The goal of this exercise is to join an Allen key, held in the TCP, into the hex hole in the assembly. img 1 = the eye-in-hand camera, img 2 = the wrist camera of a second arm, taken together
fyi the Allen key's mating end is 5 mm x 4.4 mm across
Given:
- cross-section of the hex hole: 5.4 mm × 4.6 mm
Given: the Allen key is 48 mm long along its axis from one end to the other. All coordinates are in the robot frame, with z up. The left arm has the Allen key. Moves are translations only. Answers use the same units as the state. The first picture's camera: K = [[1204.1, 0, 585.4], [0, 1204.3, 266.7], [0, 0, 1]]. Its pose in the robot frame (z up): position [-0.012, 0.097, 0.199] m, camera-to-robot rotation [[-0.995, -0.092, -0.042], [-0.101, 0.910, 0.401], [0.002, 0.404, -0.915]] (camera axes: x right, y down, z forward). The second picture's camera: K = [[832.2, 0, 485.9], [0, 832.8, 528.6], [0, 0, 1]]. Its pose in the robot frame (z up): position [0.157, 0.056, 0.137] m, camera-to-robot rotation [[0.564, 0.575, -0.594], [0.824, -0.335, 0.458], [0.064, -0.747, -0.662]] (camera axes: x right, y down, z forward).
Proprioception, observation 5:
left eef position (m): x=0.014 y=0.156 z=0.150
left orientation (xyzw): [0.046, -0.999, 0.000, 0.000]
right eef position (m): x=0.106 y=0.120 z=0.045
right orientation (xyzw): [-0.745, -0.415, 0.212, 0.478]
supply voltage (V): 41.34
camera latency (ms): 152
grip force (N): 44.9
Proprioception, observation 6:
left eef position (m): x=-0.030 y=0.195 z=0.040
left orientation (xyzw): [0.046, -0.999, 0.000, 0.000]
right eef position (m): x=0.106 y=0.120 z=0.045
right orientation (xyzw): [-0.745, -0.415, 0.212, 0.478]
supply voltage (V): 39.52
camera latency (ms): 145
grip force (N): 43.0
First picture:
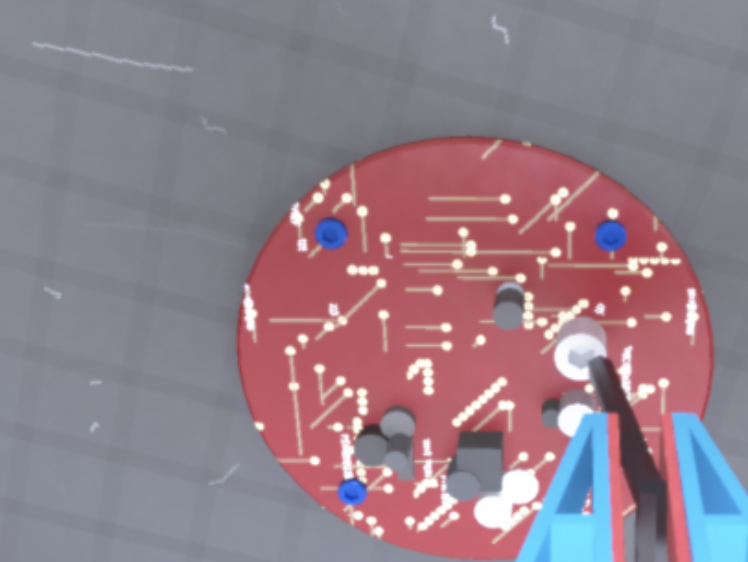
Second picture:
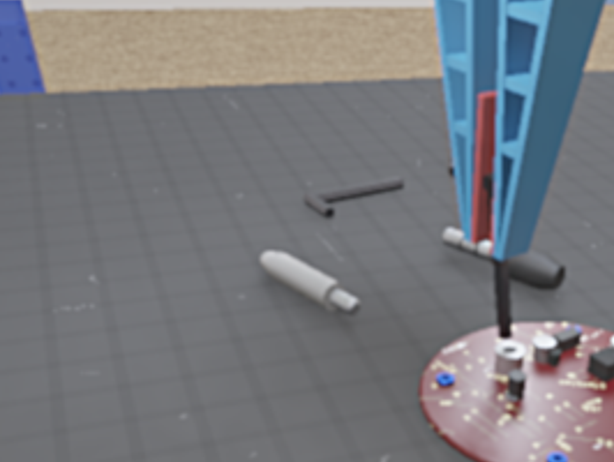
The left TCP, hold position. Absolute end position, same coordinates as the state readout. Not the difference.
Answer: x=-0.030 y=0.195 z=0.040
